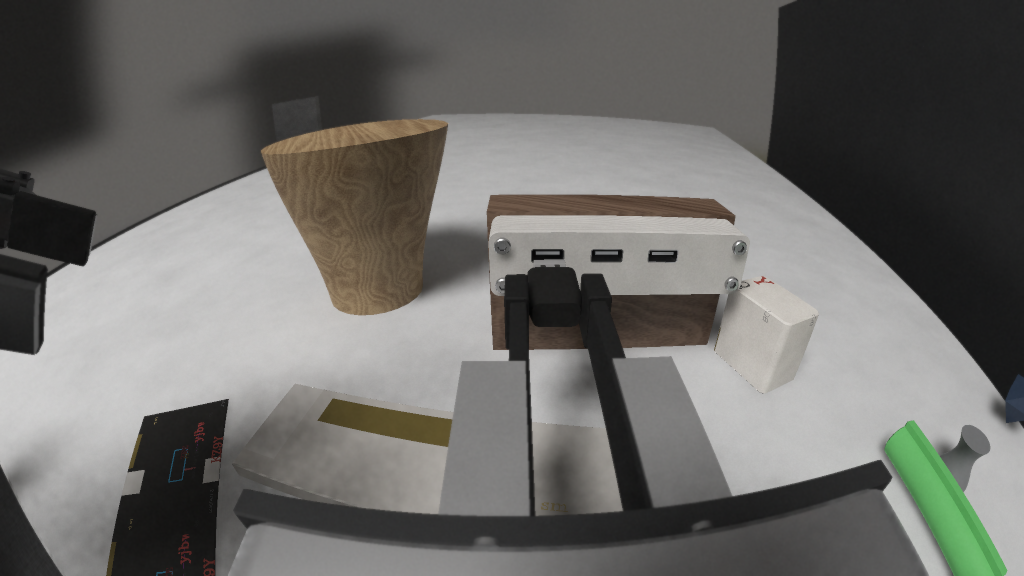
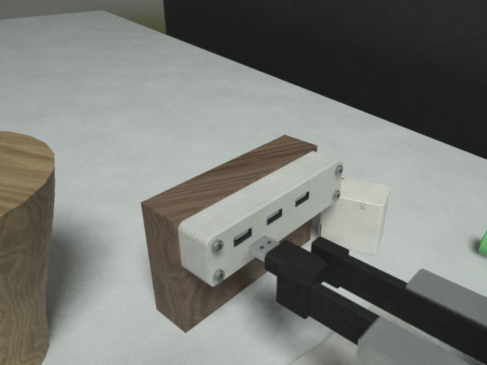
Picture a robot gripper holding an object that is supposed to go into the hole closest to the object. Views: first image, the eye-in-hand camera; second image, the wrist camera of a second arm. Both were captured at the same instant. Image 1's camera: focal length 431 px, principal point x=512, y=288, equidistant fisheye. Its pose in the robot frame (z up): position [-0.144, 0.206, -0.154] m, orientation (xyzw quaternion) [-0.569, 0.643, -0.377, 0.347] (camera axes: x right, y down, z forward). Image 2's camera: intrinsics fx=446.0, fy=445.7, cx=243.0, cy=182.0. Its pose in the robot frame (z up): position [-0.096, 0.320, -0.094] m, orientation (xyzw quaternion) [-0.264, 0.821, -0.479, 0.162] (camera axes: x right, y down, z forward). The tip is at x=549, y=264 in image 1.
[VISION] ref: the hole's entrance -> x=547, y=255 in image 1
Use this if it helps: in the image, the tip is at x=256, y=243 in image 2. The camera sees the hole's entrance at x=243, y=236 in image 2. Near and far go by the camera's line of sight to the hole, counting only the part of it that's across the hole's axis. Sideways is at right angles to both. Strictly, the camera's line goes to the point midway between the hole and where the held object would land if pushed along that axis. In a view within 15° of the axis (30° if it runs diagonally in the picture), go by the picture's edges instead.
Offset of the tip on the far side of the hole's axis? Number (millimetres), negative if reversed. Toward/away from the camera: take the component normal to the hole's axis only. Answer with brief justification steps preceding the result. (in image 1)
Image 1: tip at x=549, y=264, hole at x=547, y=255
Image 2: tip at x=256, y=243, hole at x=243, y=236
Let g be the gap along the axis, d the offset away from image 1's camera, and s the offset to the right in image 1
s ≈ 0.1 mm
In image 1 it looks 3.4 mm out along the axis: 0.41 g + 0.91 d = 3.4
In image 2 it looks 7.3 mm out along the axis: 0.83 g + 0.45 d + 0.33 s = 7.3
Solving: g = 8.9 mm, d = -0.3 mm
Answer: -0.3

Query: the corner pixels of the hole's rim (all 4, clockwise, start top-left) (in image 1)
x=532, y=250, x=563, y=249, x=563, y=261, x=531, y=261

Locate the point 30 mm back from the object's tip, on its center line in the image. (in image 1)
x=554, y=304

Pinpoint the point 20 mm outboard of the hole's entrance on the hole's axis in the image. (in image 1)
x=550, y=278

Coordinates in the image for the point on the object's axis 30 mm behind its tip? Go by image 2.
x=306, y=271

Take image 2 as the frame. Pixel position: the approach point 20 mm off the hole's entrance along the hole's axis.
x=273, y=253

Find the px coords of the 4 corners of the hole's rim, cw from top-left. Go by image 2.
x=234, y=238, x=251, y=227, x=251, y=235, x=234, y=246

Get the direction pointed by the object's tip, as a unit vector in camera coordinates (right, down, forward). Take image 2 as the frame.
[-0.73, -0.33, 0.60]

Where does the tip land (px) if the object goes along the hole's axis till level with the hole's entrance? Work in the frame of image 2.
x=243, y=236

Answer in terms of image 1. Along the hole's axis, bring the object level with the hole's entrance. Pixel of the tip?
x=547, y=255
